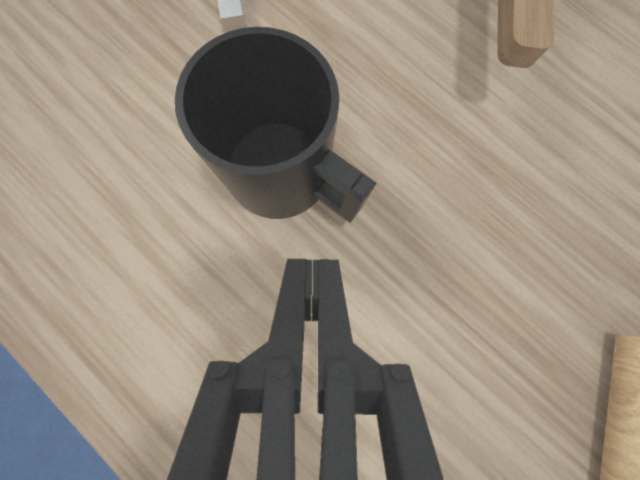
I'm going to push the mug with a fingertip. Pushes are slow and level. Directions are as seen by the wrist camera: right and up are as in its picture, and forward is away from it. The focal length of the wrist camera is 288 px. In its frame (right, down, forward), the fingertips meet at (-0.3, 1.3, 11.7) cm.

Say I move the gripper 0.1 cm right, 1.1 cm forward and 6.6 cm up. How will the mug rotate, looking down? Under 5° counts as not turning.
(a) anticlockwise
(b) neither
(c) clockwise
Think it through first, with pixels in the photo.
The push goes from (312, 270) to (314, 120).
In the photo, it goes mostly up.
The center of mass is at (280, 152). Projected to the push's height, it's at (270, 111).
The push's line passes right of the center of mass.
Pushing up, right of the center of mass, turns it counterclockwise.
Answer: a
